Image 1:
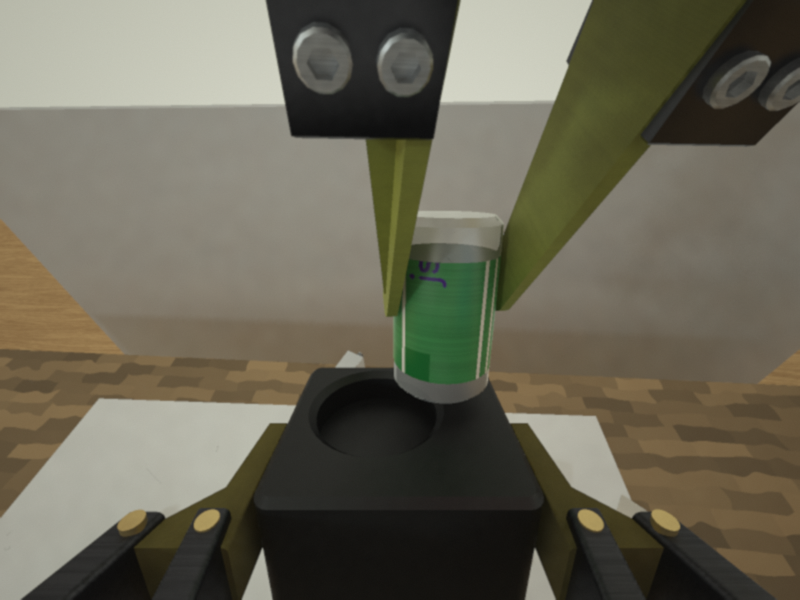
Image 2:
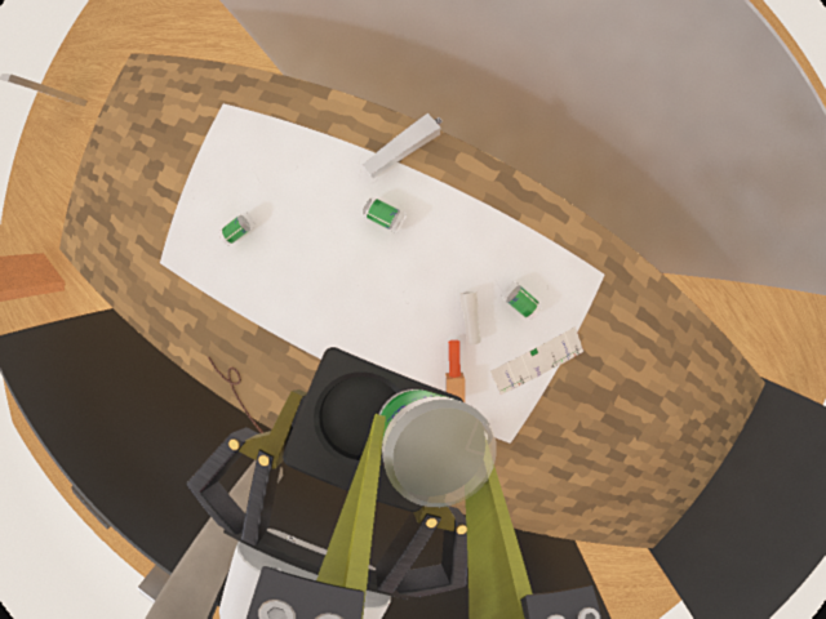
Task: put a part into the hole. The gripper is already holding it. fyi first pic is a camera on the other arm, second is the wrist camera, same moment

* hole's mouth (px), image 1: [377, 405]
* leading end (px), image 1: [439, 378]
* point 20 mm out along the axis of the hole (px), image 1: [375, 345]
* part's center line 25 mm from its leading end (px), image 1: [443, 303]
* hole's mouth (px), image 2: [362, 420]
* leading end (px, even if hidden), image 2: [413, 425]
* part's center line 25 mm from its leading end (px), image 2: [425, 437]
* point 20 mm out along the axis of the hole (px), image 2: [361, 428]
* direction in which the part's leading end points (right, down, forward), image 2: [-0.14, 0.21, 0.97]
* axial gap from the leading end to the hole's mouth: 5.2 mm
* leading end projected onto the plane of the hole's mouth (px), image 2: [412, 423]
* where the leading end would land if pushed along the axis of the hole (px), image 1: [439, 392]

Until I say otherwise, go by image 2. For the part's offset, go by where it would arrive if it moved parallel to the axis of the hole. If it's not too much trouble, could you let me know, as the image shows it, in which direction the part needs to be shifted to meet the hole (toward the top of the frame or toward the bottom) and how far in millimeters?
Toward the top of the frame, 1.2 mm

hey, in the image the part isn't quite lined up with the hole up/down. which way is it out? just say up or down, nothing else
down

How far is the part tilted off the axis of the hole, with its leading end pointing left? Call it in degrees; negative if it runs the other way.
0

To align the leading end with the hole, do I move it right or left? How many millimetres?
20.3 mm left

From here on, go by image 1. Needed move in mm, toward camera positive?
7.1 mm
